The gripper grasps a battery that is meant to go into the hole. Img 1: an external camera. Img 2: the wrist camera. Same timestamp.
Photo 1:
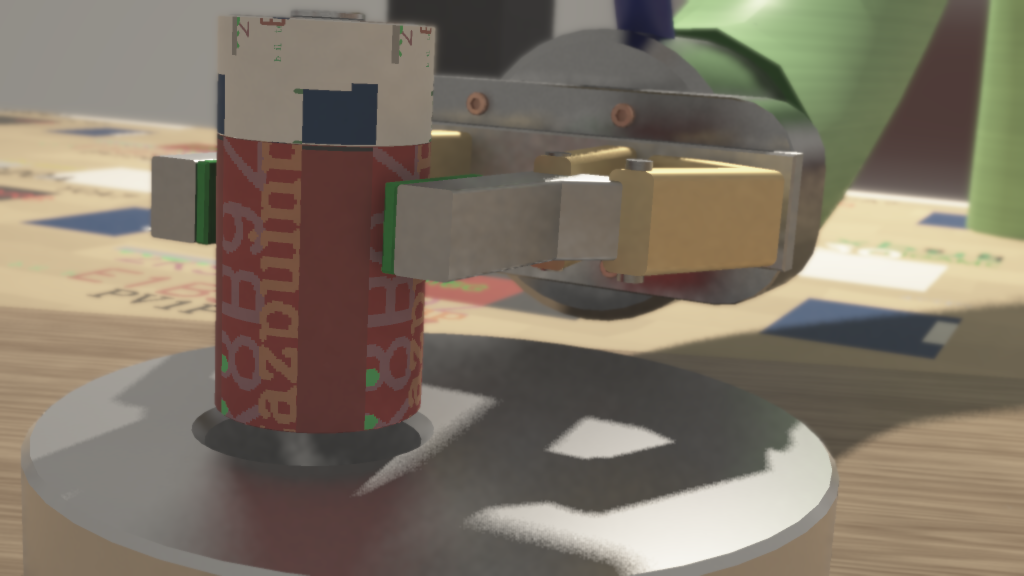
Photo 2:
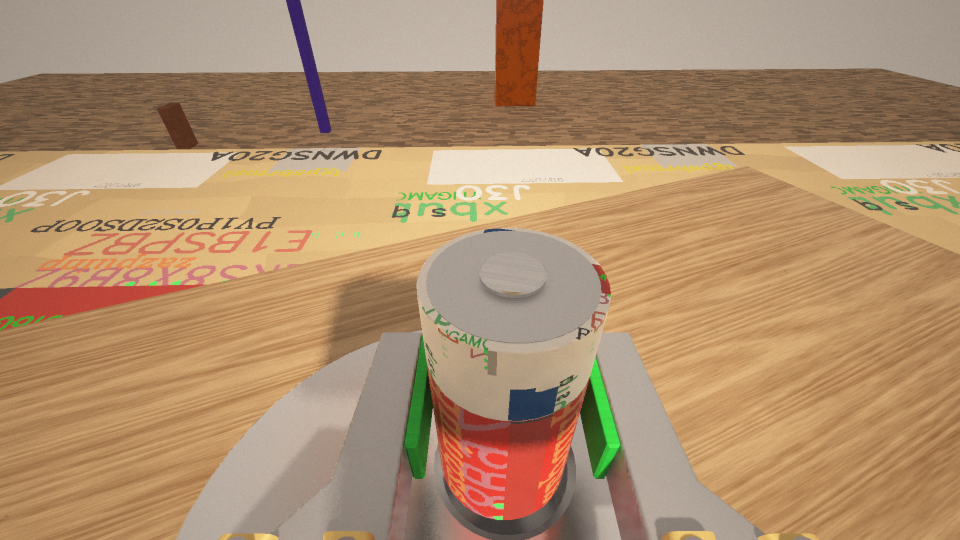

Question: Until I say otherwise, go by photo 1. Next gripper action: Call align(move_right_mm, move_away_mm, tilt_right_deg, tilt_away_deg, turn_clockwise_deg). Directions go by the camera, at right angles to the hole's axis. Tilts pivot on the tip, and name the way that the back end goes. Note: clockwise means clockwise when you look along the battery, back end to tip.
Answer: align(-0.6, 0.6, 0, 0, 0)
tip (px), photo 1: [318, 403]
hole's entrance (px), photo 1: [314, 425]
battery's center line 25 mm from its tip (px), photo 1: [322, 251]
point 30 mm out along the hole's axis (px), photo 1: [318, 244]
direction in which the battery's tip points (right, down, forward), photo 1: [-0.05, 0.98, 0.19]
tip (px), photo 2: [502, 451]
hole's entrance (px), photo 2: [504, 459]
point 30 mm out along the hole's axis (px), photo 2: [509, 395]
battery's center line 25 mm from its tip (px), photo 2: [505, 398]
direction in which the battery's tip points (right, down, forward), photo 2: [0.00, 0.79, 0.62]
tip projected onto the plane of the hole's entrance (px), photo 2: [501, 459]
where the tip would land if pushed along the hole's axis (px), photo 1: [318, 426]
